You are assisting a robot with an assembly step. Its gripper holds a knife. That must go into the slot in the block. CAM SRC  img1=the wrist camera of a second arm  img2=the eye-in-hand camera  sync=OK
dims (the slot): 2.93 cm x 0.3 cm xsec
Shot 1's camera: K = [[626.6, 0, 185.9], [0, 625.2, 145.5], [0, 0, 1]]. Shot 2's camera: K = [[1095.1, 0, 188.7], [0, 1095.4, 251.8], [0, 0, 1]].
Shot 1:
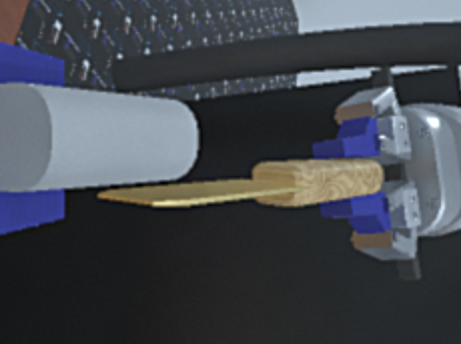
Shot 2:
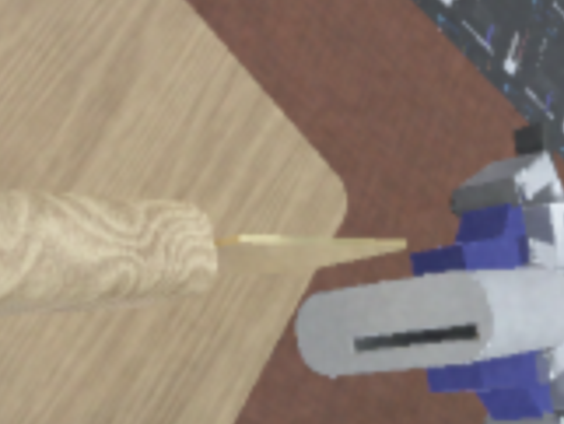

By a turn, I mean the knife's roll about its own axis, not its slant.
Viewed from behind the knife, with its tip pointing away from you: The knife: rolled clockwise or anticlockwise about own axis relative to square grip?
anticlockwise
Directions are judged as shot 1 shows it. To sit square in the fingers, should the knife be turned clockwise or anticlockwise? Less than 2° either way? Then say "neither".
anticlockwise
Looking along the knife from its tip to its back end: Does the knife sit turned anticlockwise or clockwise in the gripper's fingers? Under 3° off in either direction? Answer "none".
clockwise
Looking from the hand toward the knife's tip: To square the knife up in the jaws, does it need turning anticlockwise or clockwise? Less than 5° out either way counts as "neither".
clockwise
